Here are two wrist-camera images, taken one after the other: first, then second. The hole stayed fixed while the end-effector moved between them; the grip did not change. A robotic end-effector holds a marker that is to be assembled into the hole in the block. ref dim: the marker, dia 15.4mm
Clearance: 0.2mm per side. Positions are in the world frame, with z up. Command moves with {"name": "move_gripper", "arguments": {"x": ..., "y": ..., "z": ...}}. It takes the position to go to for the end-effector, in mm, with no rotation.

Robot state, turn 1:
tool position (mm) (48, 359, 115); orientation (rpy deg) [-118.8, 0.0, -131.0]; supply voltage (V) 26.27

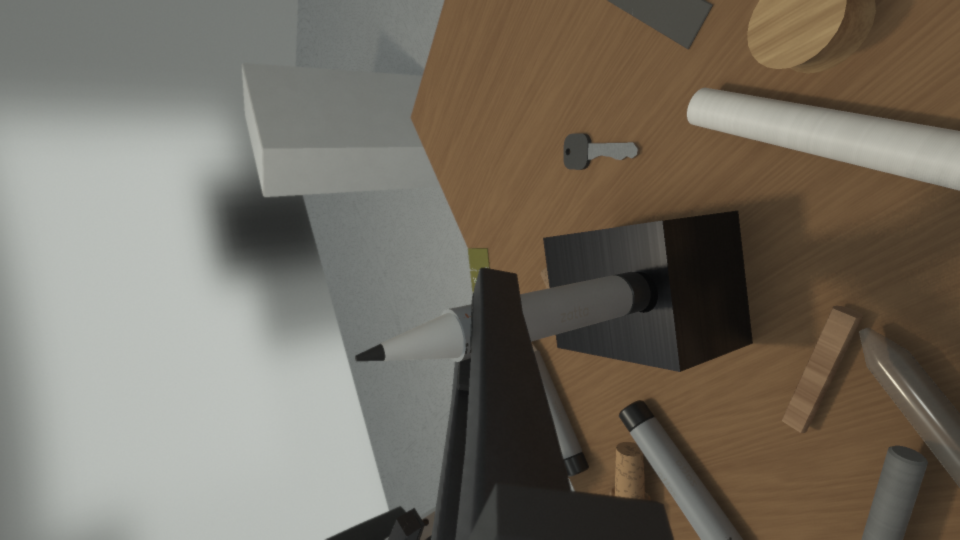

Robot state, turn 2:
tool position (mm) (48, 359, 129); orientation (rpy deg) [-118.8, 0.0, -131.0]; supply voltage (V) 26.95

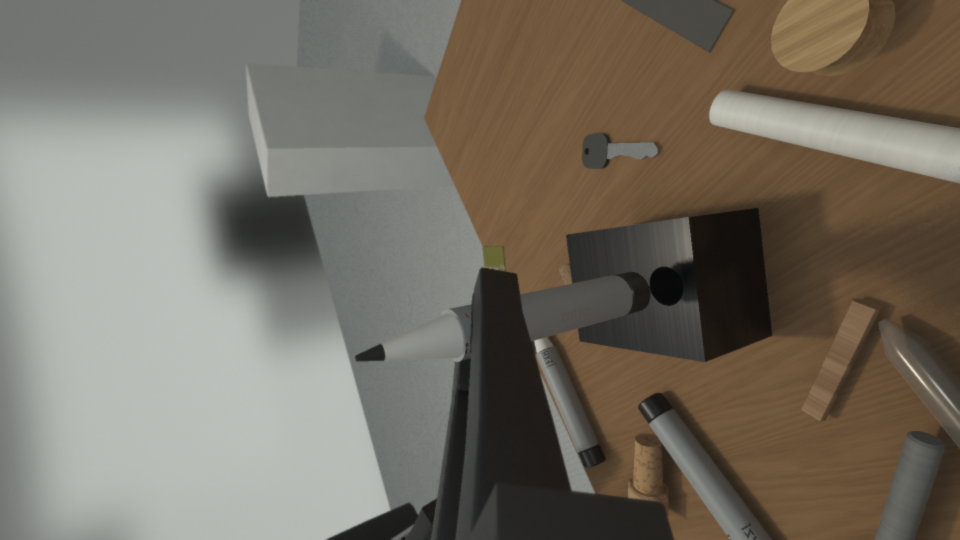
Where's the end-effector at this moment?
(48, 359, 129)
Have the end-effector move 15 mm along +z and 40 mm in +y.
{"name": "move_gripper", "arguments": {"x": 48, "y": 399, "z": 144}}
